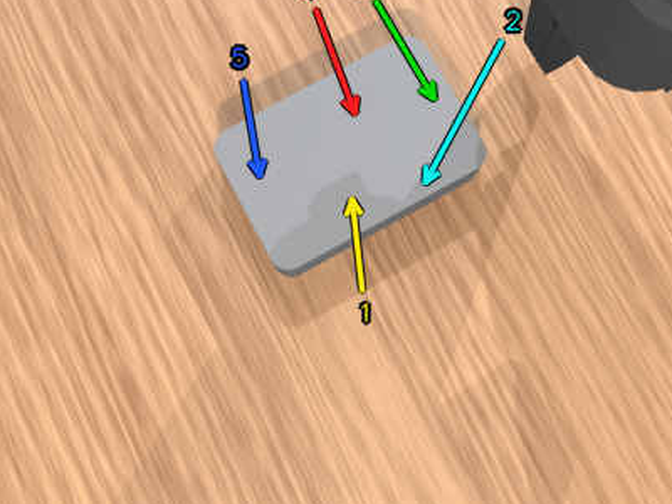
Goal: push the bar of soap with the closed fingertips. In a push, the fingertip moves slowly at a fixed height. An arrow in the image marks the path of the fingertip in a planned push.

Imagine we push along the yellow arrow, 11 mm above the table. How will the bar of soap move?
It slides along with almost no turn.
